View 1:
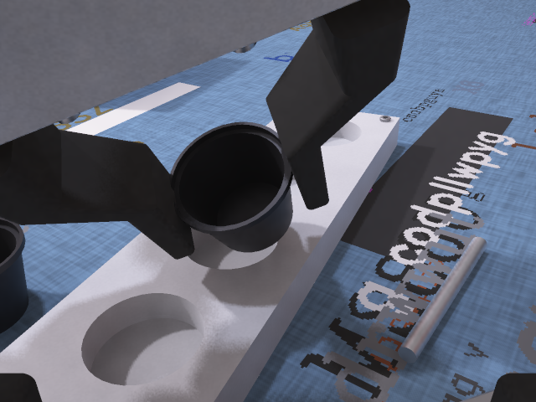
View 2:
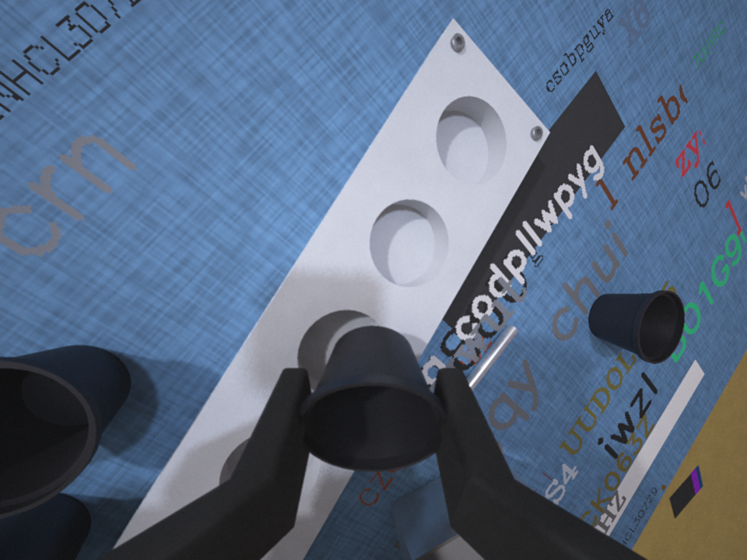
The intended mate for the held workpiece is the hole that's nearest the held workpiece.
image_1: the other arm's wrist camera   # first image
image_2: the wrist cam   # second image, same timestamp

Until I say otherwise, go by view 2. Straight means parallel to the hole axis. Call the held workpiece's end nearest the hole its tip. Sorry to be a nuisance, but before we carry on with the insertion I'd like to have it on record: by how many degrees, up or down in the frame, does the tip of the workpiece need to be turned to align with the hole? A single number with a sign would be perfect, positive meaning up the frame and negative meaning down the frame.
-23.2°
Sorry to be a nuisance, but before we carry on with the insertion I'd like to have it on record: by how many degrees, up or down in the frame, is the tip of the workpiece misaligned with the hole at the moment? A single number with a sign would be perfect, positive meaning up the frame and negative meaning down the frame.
+23.2°
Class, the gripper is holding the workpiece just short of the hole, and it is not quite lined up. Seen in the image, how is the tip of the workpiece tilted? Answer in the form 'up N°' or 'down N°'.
up 23.2°
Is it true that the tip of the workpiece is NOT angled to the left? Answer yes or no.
yes
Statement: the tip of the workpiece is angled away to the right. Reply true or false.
true
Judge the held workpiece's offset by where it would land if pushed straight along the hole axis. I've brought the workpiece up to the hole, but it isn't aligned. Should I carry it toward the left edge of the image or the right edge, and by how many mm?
The left edge, 7.6 mm
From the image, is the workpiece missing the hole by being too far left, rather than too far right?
No
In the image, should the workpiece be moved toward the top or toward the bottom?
Bottom
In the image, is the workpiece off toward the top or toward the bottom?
Top
